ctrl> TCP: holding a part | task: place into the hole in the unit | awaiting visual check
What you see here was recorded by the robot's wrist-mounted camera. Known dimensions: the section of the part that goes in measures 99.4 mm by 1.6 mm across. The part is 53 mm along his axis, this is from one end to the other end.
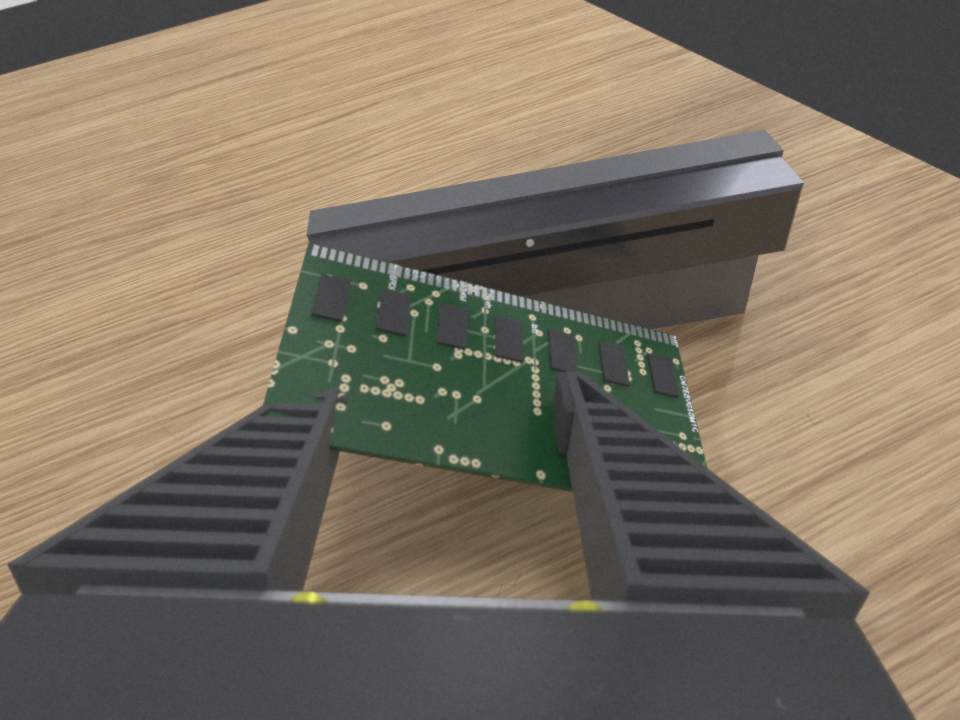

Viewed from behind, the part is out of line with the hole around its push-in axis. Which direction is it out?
Clockwise
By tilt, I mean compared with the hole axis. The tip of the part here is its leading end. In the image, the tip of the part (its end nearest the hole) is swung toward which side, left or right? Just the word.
right
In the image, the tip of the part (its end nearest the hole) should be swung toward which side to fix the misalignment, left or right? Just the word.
left
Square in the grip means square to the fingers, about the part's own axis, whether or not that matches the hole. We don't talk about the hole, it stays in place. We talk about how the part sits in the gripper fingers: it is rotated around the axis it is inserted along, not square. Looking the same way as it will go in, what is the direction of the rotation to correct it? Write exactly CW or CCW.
CCW
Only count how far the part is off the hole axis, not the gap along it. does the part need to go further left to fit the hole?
no
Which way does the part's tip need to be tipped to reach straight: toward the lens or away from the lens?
Away from the lens, by 3.9°.
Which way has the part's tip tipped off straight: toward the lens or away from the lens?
Toward the lens, by 3.9°.
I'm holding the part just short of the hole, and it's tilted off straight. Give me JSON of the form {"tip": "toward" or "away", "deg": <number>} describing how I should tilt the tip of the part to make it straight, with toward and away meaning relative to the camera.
{"tip": "away", "deg": 3.9}
